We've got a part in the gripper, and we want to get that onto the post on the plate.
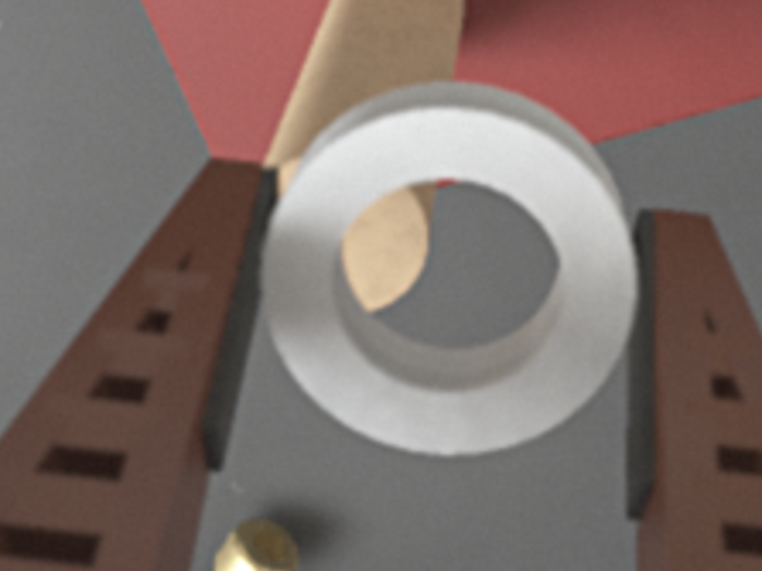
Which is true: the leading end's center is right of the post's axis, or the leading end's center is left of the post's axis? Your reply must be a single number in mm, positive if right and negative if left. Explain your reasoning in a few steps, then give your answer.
Leading end at [452, 249], post at [335, 236]
Gap along the axis ≈ 8.9 mm
Pushed straight on, it lands at [458, 198]
Its miss has a component of 112.7 px right
Scale that way ≈ 11.28 px/mm
Offset = 112.7 / 11.28 = 10.0 mm
Answer: +10.0

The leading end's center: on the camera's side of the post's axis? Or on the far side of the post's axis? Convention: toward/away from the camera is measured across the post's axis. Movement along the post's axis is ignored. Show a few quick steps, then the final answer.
Leading end at [452, 249], post at [335, 236]
Gap along the axis ≈ 8.9 mm
Pushed straight on, it lands at [458, 198]
Its miss has a component of 60.9 px towards the camera
Scale that way ≈ 9.87 px/mm
Offset = 60.9 / 9.87 = 6.2 mm
Answer: Camera's side

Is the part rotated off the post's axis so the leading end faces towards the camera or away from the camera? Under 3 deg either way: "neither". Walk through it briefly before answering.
Leading end at [452, 249]
10 mm back along its center line: [445, 301]
If it were straight, that would be at [444, 316]
The difference has a component of 14.3 px towards the camera
At about 11.3 px/mm, that's 14.3 / 11.3 = 1.3 mm
Its back end leans asin(1.3 / 10) = 7° that way, so its leading end points away from the camera
Answer: Away

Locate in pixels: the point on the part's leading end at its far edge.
[419, 402]

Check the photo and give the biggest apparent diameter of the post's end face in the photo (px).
184 px

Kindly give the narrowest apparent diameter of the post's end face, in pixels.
158 px

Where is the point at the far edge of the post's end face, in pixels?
[321, 312]

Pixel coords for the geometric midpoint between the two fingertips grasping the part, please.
[456, 207]

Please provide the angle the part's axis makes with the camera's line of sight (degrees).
23 deg

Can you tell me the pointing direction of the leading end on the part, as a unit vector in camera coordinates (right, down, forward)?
[0.04, -0.28, 0.96]

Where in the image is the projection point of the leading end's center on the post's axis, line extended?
[321, 289]
